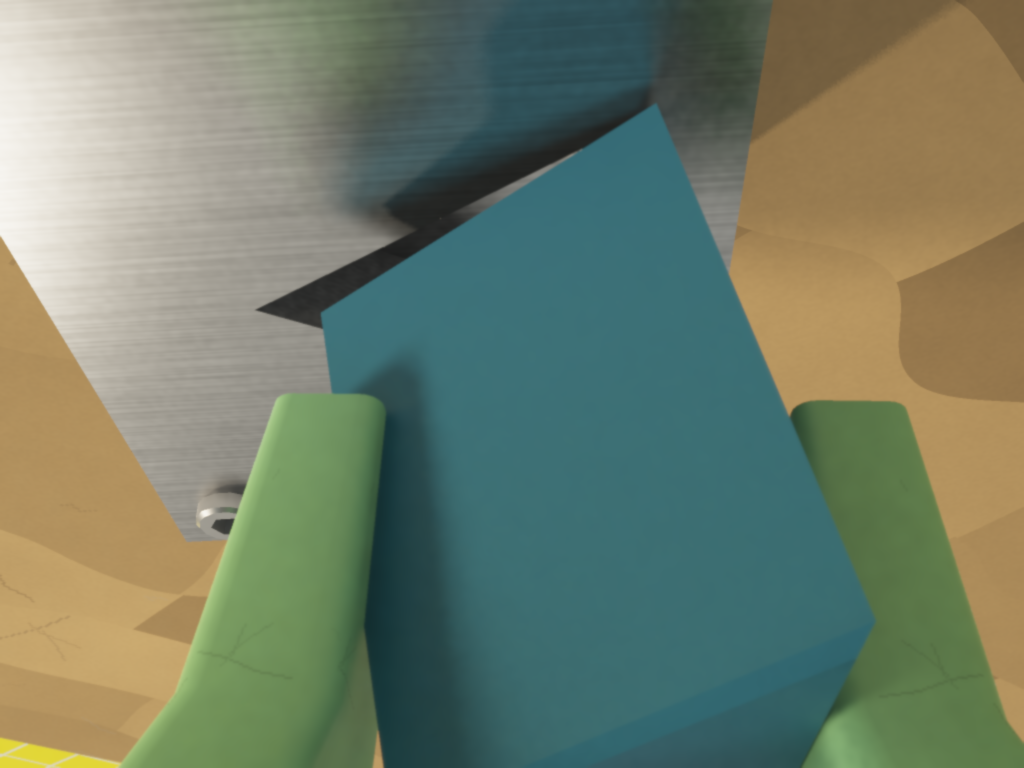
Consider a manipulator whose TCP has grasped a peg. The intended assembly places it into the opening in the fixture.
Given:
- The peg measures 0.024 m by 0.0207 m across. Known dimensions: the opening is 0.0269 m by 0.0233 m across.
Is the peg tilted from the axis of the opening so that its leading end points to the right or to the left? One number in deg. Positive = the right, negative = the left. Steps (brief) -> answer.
Leading end at [536, 262]
30 mm back along its center line: [670, 720]
If it were straight, that would be at [562, 733]
The difference has a component of 109.4 px to the right
At about 20.95 px/mm, that's 109.4 / 20.95 = 5.2 mm
Its back end leans asin(5.2 / 30) = 10° that way, so its leading end points to the left
Answer: -10

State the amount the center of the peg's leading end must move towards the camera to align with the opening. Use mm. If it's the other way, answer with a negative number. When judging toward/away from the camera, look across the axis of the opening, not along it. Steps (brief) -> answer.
Leading end at [536, 262], opening at [483, 297]
Gap along the axis ≈ 1.3 mm
Pushed straight in, it lands at [535, 247]
Its miss has a component of 48.5 px nearer to the camera
Scale that way ≈ 10.13 px/mm
Offset = 48.5 / 10.13 = 4.8 mm
Answer: -4.8

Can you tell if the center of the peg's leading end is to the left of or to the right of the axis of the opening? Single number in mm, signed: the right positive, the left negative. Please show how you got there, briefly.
Leading end at [536, 262], opening at [483, 297]
Gap along the axis ≈ 1.3 mm
Pushed straight in, it lands at [535, 247]
Its miss has a component of 54.0 px to the right
Scale that way ≈ 15.26 px/mm
Offset = 54.0 / 15.26 = 3.5 mm
Answer: 3.5
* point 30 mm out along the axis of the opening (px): [491, 742]
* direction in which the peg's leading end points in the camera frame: [-0.20, -0.79, 0.58]
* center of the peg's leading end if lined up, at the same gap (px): [483, 312]
